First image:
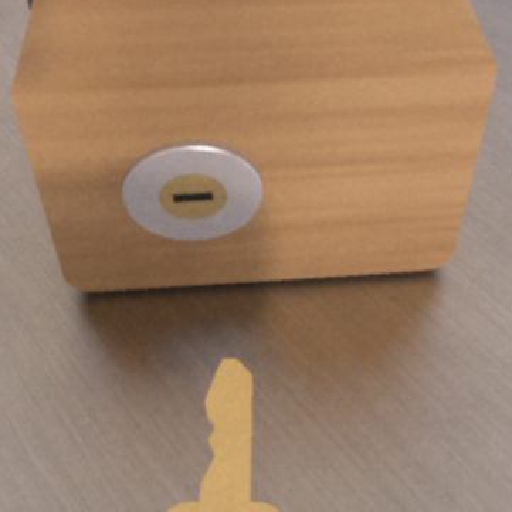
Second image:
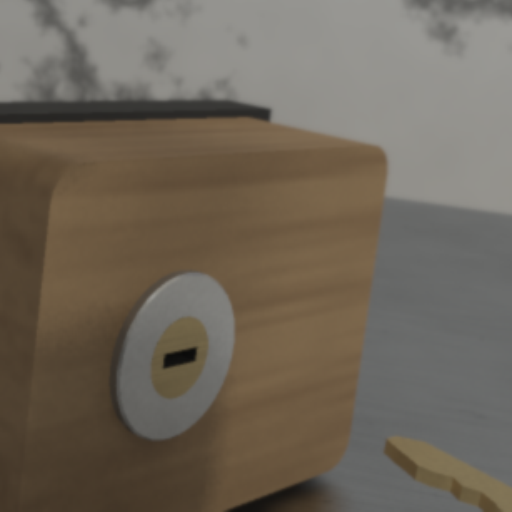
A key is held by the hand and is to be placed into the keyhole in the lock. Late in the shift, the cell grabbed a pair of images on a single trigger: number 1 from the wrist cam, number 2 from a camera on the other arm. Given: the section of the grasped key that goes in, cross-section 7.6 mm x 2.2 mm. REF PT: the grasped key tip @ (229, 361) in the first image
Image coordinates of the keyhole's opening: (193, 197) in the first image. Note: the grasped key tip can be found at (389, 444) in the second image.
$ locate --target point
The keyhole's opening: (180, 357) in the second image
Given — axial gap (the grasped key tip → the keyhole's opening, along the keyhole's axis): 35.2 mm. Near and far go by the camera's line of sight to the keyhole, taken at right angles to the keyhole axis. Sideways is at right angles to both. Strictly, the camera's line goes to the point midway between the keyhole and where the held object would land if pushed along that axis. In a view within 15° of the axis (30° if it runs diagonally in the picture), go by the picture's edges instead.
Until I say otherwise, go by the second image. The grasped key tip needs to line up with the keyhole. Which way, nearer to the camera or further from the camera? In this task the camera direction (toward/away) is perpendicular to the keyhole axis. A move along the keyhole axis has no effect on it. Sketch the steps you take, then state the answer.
The second image: tip at (389, 444), keyhole at (180, 357)
The first image: tip at (229, 361), keyhole at (193, 197)
Let g be the gap along the axis, d the offset away from the second image's camera, and s the offset downward in the second image
s ≈ -0.6 mm
In the second image it looks 31.7 mm out along the axis: 0.8 g + 0.61 d = 31.7
In the first image it looks 6.0 mm across the axis (right is positive): 0.94 d - 0.34 s = 6.0
Solving: g = 34.9 mm, d = 6.2 mm
=> Nearer
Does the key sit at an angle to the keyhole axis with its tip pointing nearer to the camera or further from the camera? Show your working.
Tip at (389, 444)
10 mm back along its center line: (450, 477)
If it were straight, that would be at (454, 472)
The difference has a component of 1.5 px nearer to the camera
At about 3.29 px/mm, that's 1.5 / 3.29 = 0.5 mm
Its back end leans asin(0.5 / 10) = 3° that way, so its tip points further from the camera
=> Further
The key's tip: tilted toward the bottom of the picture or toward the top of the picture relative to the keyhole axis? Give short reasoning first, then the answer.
Tip at (389, 444)
10 mm back along its center line: (450, 477)
If it were straight, that would be at (454, 472)
The difference has a component of 6.1 px toward the bottom of the picture
At about 7.49 px/mm, that's 6.1 / 7.49 = 0.8 mm
Its back end leans asin(0.8 / 10) = 5° that way, so its tip points toward the top of the picture
=> Up
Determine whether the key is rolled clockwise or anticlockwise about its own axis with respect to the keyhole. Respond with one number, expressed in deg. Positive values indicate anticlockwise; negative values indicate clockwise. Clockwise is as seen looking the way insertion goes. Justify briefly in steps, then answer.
Across its tip, its midline runs from (388, 451) to (391, 437)
Matched to the keyhole, that would run from (388, 451) to (391, 437)
So it's rolled about 0°
=> 0
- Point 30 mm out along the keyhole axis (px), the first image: (193, 330)
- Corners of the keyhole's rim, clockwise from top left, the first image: (172, 194), (212, 191), (213, 200), (173, 202)
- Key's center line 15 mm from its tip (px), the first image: (226, 452)
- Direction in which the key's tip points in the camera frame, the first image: [0.00, -0.71, 0.70]
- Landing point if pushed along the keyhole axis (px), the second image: (202, 363)
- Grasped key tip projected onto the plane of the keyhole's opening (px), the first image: (223, 202)
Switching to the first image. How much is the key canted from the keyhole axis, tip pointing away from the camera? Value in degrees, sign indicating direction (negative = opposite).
-3
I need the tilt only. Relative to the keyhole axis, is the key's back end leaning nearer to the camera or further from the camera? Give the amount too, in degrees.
3° further
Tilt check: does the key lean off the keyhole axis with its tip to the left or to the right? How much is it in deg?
4° right
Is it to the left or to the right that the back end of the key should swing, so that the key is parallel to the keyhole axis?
Right
